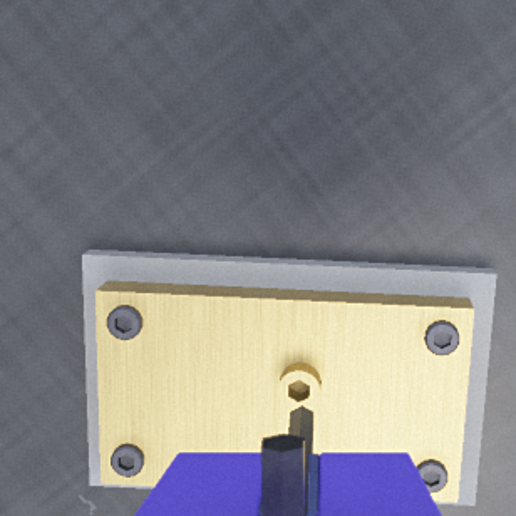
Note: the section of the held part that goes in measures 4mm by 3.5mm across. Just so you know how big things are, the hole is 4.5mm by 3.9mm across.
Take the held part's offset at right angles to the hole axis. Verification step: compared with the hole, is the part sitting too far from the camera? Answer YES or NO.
NO

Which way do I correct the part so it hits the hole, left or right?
left

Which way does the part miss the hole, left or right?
right

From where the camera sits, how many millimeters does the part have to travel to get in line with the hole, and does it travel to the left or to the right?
1 mm, to the left

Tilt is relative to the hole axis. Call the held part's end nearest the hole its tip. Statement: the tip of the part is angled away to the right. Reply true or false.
false

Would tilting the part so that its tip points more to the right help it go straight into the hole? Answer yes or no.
yes

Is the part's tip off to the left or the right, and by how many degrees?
The left, 2.0°
